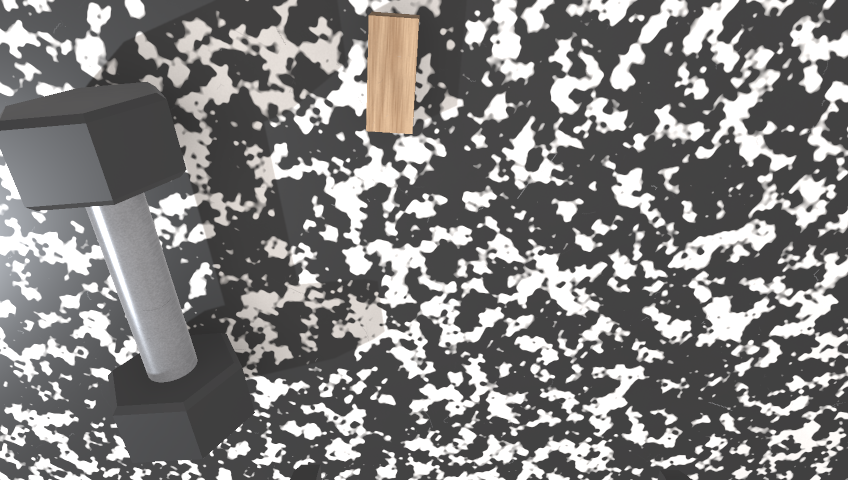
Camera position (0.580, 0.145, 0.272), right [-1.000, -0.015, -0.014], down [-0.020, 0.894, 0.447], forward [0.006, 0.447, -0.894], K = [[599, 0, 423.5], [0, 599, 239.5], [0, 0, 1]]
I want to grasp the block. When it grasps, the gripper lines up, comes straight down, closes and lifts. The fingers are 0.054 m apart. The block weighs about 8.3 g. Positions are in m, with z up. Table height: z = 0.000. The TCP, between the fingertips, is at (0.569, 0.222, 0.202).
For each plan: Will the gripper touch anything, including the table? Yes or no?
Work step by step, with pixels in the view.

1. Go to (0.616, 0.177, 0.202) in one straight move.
Path of the gripper's tip: (489, 475) to (141, 214)
Height above the table: 0.202 m to 0.202 m
Nothing is in the way.
Answer: No
